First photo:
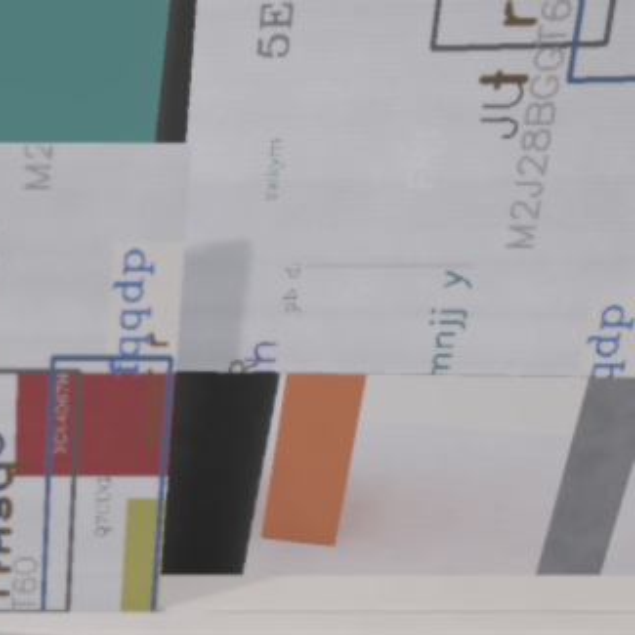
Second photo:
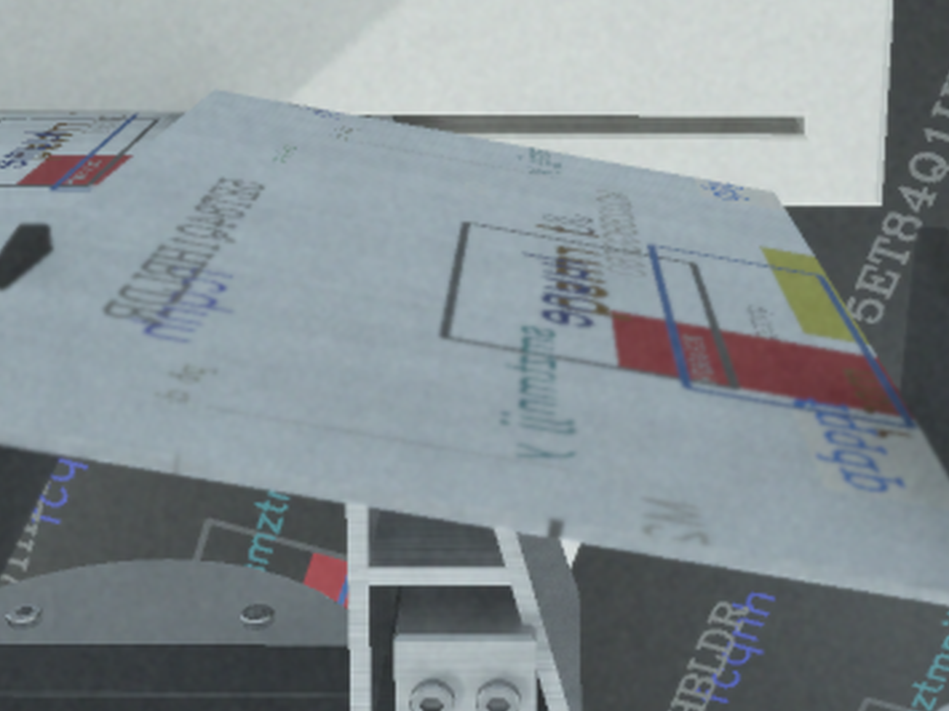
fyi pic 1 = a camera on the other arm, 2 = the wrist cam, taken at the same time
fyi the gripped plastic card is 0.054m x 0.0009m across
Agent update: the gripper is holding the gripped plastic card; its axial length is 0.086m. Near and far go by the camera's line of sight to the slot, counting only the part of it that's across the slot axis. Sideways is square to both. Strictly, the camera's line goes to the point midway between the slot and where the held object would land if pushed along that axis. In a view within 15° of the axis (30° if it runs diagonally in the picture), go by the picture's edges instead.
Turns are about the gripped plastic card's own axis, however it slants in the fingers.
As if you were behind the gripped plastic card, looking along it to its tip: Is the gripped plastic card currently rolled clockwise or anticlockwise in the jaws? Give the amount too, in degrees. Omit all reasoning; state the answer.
10 deg clockwise
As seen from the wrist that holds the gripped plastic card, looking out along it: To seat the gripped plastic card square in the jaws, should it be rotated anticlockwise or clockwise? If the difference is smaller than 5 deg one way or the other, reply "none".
anticlockwise
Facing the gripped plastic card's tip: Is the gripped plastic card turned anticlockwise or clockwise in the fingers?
anticlockwise
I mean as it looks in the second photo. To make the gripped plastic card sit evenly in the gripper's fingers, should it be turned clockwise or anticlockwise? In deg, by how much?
10 deg anticlockwise
